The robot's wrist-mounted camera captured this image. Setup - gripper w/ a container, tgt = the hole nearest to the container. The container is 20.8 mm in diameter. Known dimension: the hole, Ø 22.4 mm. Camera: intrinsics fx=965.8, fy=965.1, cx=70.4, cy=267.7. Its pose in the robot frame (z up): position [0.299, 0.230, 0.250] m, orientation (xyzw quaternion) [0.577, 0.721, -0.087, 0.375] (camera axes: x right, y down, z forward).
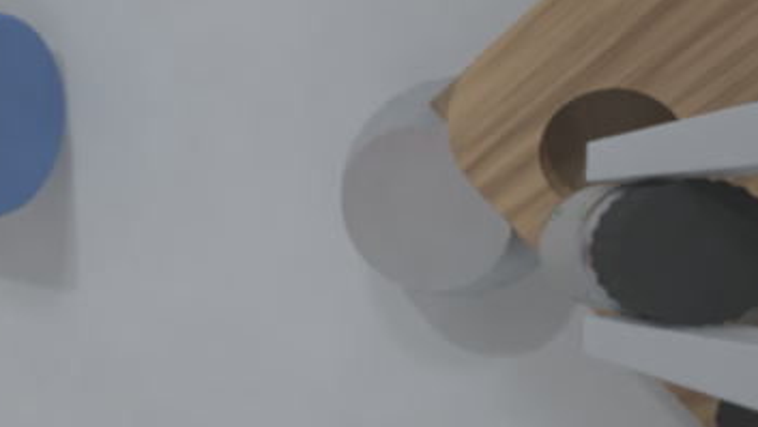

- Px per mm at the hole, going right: 6.6
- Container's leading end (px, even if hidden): (600, 246)

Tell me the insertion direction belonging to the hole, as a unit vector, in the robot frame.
[-0.04, -0.06, -1.00]
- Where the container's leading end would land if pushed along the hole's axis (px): (606, 236)

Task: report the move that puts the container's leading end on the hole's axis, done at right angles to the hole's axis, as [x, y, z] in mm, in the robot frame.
[-14.6, -3.2, 0.8]

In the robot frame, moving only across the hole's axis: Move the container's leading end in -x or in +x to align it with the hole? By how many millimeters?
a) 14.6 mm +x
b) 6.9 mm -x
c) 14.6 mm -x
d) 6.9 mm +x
c

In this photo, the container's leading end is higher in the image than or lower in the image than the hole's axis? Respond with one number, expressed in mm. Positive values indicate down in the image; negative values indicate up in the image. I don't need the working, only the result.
14.7

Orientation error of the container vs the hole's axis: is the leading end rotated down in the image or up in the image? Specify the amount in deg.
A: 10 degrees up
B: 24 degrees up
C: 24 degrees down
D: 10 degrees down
C
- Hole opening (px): (610, 153)
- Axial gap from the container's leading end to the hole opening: 4.7 mm
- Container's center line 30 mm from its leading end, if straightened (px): (560, 316)
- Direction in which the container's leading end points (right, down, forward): [0.20, -0.04, 0.98]

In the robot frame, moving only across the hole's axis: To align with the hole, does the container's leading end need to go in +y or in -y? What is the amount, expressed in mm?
-y, 3.2 mm
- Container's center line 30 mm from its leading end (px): (673, 250)

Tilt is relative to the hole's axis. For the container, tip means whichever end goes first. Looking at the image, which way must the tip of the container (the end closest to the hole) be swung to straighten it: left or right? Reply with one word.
right

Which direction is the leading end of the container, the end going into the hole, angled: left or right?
left
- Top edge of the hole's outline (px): (628, 89)
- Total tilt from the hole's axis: 33 degrees
